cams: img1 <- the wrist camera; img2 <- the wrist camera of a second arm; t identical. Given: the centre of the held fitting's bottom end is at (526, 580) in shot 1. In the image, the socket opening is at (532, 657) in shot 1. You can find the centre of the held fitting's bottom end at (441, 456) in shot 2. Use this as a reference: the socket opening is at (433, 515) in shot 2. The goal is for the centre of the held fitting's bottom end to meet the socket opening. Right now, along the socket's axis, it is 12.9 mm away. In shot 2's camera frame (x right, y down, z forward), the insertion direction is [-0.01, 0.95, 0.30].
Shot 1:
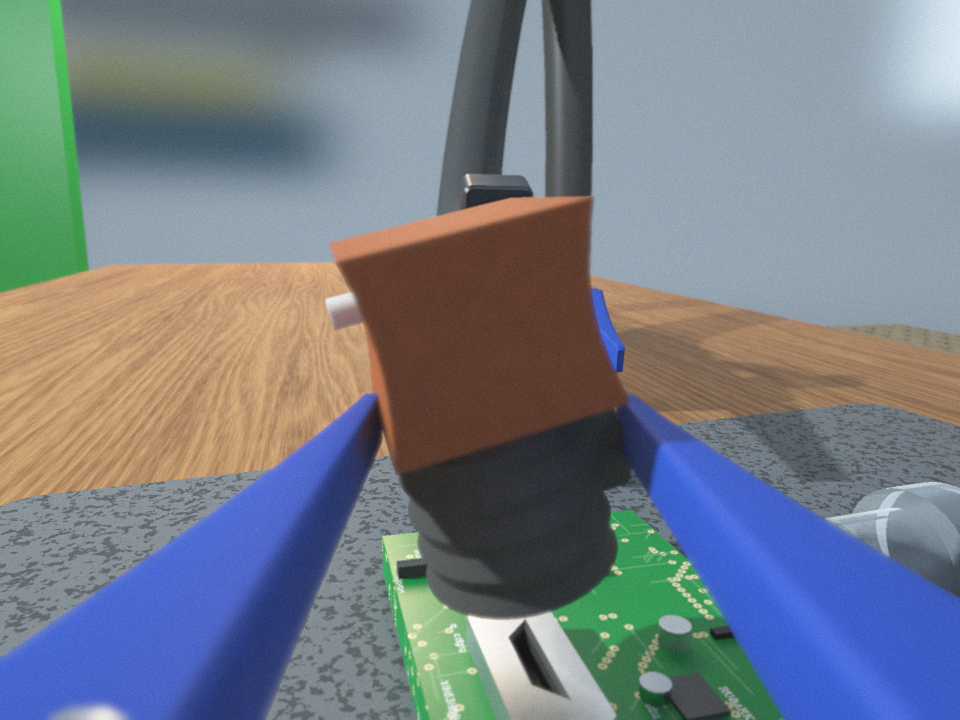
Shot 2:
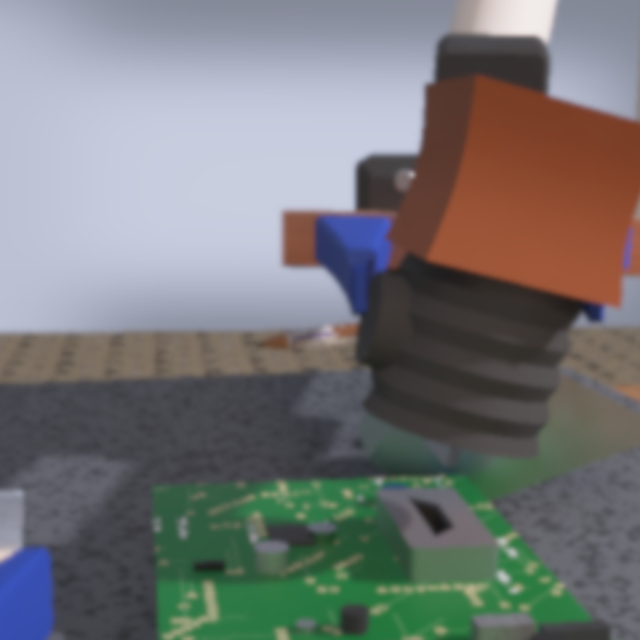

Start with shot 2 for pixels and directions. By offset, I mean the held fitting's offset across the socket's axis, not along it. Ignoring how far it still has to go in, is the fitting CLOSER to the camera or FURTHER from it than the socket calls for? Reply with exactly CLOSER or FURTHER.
CLOSER
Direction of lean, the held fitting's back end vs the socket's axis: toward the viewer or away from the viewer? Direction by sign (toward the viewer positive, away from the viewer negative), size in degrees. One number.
-4
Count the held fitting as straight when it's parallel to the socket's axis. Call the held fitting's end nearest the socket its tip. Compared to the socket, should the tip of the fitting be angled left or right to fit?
Right.
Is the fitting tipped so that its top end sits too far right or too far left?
right
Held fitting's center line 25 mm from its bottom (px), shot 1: (496, 453)
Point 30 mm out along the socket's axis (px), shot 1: (536, 497)
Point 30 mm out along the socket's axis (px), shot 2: (439, 361)
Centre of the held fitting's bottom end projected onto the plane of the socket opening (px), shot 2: (438, 521)
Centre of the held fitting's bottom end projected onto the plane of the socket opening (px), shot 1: (525, 645)
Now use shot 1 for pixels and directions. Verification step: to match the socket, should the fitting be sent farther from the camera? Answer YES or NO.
NO
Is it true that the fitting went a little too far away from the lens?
Yes
